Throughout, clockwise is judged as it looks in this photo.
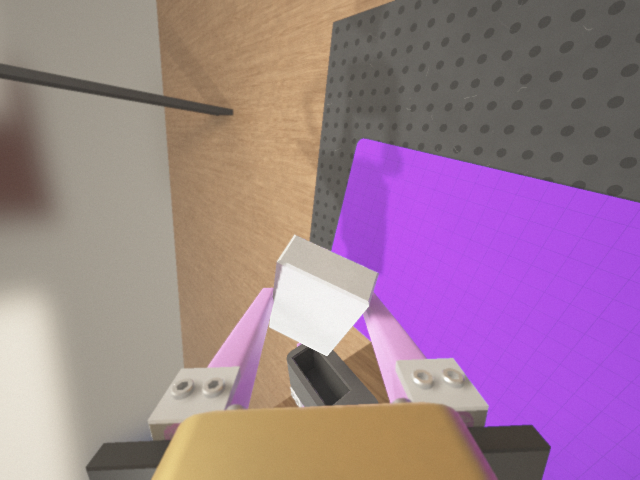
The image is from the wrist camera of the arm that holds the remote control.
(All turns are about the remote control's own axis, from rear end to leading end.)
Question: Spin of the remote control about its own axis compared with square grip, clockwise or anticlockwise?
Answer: clockwise
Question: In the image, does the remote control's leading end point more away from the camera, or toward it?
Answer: away
